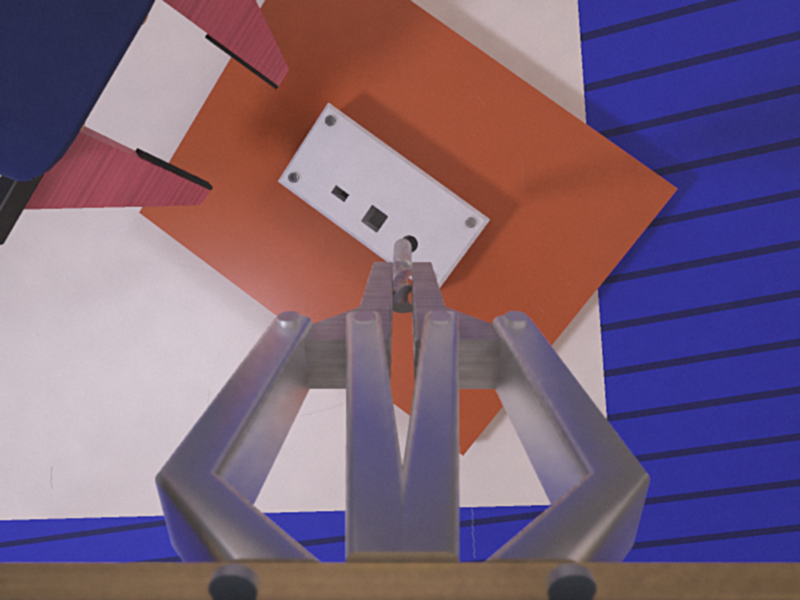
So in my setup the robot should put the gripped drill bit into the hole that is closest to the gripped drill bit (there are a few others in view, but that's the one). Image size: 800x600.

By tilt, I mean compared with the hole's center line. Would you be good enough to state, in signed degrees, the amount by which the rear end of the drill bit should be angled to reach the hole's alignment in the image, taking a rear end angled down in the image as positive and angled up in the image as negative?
-11°
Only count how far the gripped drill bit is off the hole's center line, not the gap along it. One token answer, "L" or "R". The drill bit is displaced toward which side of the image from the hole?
R
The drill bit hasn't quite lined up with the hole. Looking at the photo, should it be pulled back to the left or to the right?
It should be pulled back to the left.
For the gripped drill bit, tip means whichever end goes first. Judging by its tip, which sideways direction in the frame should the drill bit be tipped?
Right
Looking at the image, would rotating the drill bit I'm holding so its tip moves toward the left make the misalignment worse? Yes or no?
Yes
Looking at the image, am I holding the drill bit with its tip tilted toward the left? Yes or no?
Yes
